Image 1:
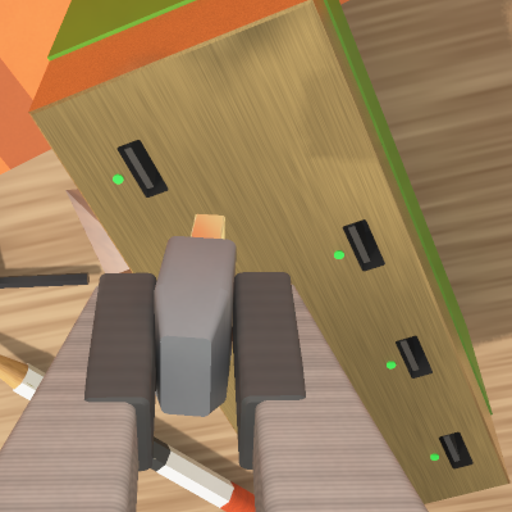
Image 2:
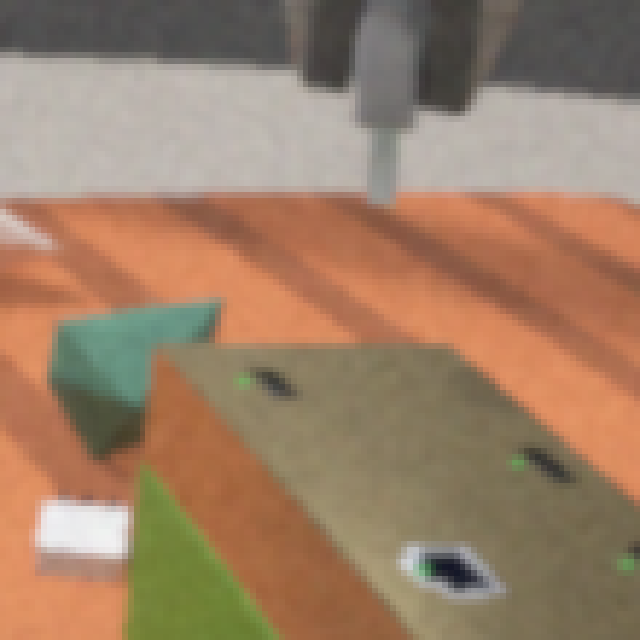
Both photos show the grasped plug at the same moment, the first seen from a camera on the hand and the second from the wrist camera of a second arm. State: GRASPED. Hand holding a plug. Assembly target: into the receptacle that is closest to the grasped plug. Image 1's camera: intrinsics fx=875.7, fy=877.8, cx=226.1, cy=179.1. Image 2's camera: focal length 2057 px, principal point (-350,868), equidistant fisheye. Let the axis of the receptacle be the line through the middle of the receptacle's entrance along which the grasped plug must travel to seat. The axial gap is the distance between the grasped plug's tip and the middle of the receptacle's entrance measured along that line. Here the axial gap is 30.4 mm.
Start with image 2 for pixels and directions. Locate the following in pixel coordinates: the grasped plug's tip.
(381,199)
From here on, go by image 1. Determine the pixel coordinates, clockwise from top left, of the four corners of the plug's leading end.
(195,212), (225,214), (223,281), (194,279)
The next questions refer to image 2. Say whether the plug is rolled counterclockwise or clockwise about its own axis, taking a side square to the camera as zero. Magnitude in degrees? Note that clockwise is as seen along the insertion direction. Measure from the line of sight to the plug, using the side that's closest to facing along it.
Can't tell exactly from this view: somewhere between 6° clockwise and 29° counterclockwise. A closer look or another angle would help.
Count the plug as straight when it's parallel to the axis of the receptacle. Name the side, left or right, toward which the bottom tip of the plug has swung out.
right
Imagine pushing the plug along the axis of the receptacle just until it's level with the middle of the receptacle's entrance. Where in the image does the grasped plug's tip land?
(358,382)
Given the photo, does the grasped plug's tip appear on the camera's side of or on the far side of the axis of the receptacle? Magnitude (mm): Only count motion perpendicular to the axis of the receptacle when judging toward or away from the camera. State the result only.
Far side, 6.1 mm
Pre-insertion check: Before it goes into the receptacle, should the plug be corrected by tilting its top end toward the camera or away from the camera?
Its top end should be tilted 7° toward the camera.
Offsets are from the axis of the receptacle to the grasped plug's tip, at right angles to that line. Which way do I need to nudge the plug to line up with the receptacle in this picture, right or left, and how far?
Left, 13.5 mm
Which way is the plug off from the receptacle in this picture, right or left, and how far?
Right, 13.5 mm
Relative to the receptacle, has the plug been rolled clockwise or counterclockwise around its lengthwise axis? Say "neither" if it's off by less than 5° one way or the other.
Clockwise
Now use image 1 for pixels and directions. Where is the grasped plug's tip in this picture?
(209,248)
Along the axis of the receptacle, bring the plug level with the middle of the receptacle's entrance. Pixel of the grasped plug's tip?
(215,143)
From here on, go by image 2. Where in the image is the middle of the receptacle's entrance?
(273,383)
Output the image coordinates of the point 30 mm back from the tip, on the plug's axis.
(388,6)
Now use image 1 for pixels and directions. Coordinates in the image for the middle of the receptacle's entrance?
(143,169)
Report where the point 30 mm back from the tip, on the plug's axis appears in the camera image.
(185,376)
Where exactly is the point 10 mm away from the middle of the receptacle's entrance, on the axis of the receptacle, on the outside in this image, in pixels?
(137,200)
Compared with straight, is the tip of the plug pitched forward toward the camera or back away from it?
The tip is pitched back away from the camera.
